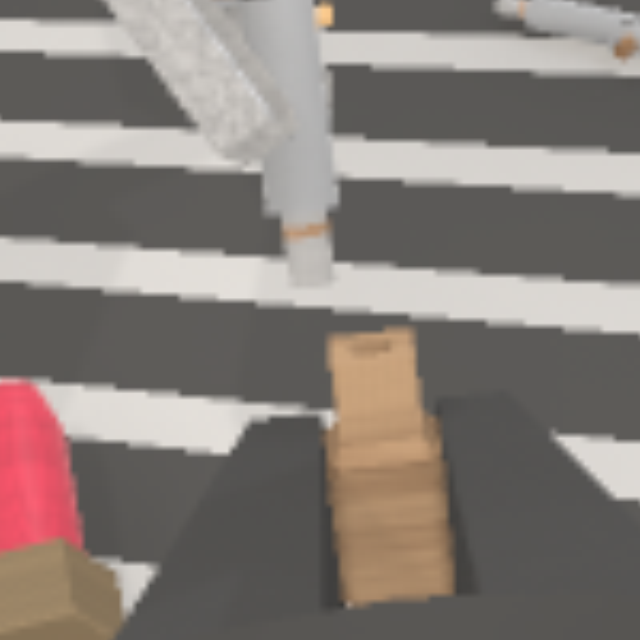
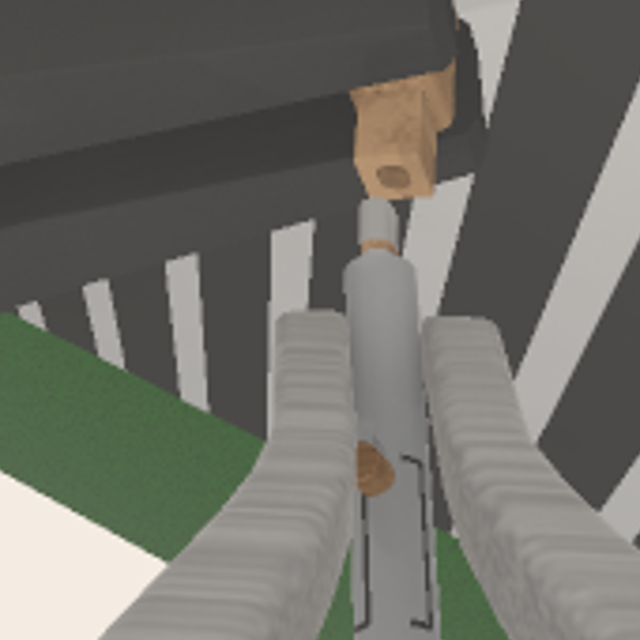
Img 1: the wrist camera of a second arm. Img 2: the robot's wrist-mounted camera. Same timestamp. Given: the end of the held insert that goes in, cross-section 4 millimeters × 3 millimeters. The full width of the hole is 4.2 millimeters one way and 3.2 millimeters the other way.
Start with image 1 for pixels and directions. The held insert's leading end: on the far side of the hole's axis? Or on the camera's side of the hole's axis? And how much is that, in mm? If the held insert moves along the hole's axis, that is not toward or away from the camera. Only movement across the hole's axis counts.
0 mm
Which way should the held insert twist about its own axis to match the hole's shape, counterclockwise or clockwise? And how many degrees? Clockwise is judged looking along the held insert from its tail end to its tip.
Unclear from this view: somewhere between 17.0 degrees clockwise and 17.0 degrees counterclockwise. A closer look or another angle would help.
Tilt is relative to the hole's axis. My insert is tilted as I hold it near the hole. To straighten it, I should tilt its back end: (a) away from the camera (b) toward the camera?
b
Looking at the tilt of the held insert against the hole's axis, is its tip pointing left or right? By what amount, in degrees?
0.5 degrees right
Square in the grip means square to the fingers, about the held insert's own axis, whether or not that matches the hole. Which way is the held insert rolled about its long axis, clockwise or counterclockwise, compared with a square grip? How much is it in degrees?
Can't tell exactly from this view: probably between 15.0 degrees counterclockwise and 49.0 degrees counterclockwise. I'd look again from closer, or from another side.
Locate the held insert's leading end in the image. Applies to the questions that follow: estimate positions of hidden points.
[313, 283]
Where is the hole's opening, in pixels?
[371, 346]
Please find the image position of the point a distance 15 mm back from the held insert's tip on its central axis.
[290, 114]
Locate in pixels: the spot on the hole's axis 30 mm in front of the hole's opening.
[333, 14]
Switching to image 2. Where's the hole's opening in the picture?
[393, 177]
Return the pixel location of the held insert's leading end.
[377, 209]
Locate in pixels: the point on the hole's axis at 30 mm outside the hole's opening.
[371, 473]
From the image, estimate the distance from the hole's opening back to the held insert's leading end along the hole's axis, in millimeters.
7
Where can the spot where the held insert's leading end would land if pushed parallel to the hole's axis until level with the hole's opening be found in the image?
[382, 150]
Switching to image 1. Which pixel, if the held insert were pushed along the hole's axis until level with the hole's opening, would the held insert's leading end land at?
[321, 352]
